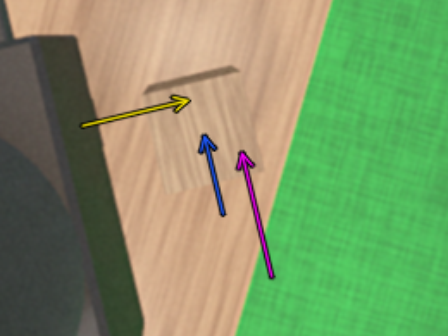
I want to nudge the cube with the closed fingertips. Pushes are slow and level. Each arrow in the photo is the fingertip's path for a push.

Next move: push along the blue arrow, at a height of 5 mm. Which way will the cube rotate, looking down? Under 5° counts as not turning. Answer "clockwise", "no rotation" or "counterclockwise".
no rotation
